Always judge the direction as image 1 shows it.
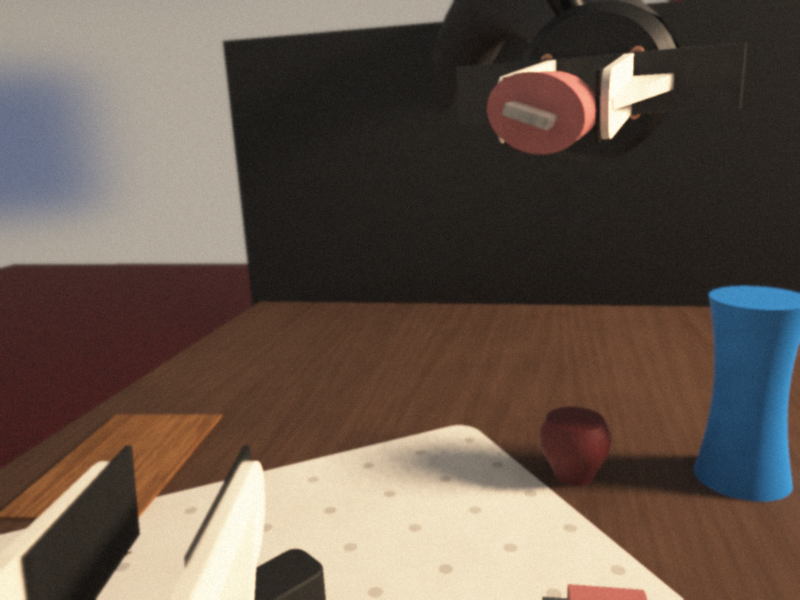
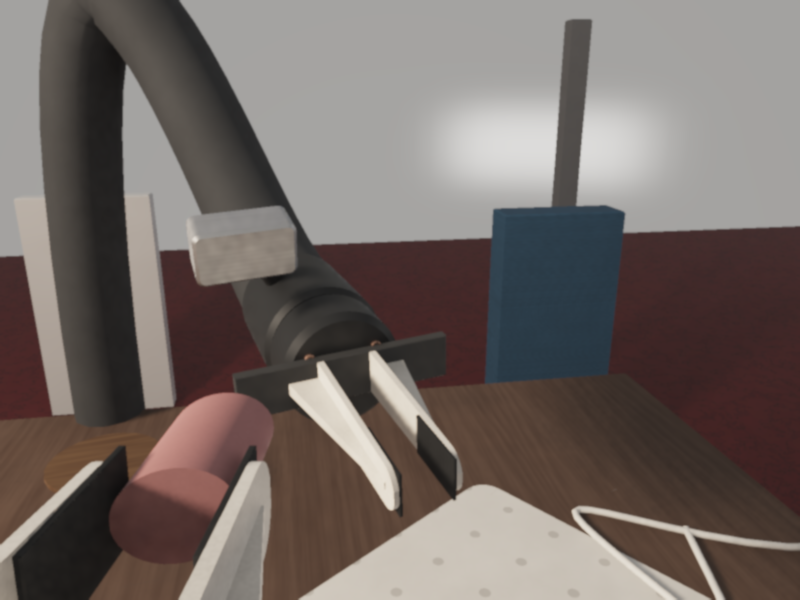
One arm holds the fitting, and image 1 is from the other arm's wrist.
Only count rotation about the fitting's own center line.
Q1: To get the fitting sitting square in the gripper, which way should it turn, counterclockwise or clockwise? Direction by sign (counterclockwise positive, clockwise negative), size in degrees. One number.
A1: 21
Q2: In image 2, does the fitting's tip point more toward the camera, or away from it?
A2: Away
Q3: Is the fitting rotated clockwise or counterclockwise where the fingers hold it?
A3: Clockwise
